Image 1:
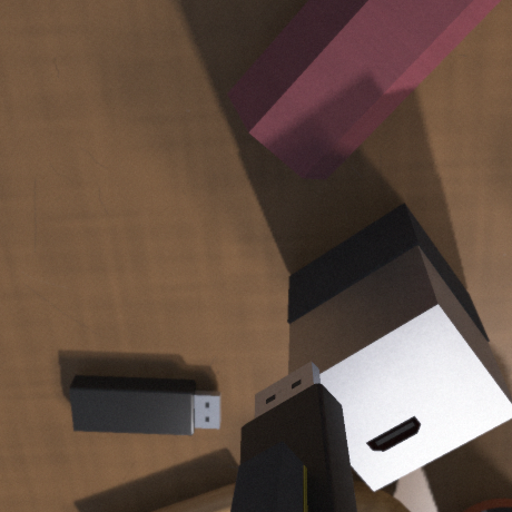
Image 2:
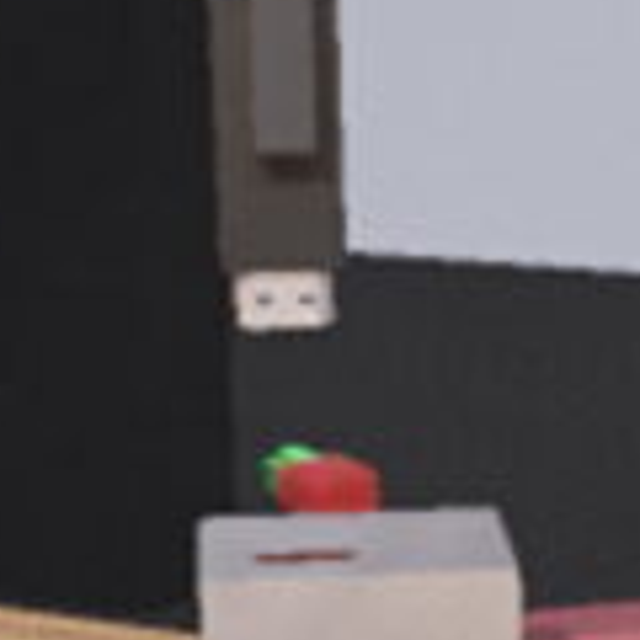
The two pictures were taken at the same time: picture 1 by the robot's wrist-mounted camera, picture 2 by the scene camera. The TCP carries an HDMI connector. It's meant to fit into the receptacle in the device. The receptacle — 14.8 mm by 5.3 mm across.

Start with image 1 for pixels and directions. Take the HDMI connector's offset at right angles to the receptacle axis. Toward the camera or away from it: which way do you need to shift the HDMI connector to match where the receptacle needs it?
Away
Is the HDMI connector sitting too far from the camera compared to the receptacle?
No
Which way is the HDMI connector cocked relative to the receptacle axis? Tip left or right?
Left
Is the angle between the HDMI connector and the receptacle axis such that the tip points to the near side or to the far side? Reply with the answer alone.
Near side
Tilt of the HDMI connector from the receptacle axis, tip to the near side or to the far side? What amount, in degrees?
Near side, 6 degrees
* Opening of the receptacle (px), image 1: x=395, y=436
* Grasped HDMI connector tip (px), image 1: x=289, y=383
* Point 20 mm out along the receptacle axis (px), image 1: x=405, y=494
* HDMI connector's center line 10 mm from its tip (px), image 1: x=291, y=419
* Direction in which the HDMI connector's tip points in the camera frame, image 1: [-0.05, -0.49, 0.87]
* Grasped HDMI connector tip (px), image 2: x=286, y=323
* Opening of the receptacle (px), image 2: x=305, y=557
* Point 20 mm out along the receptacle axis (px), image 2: x=301, y=417
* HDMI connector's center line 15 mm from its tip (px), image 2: x=282, y=227
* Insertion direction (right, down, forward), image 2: [0.01, 0.98, 0.20]
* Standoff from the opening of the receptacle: 26 mm
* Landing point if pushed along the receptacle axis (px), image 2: x=290, y=491
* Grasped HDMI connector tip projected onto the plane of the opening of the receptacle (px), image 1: x=291, y=317
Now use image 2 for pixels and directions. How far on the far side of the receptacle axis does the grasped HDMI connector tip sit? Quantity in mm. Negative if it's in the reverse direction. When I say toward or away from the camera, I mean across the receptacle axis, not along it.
44
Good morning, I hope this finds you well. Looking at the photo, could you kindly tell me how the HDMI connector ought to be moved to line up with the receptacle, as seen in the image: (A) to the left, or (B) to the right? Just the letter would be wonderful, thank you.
B
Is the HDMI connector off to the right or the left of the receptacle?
It's off to the left.
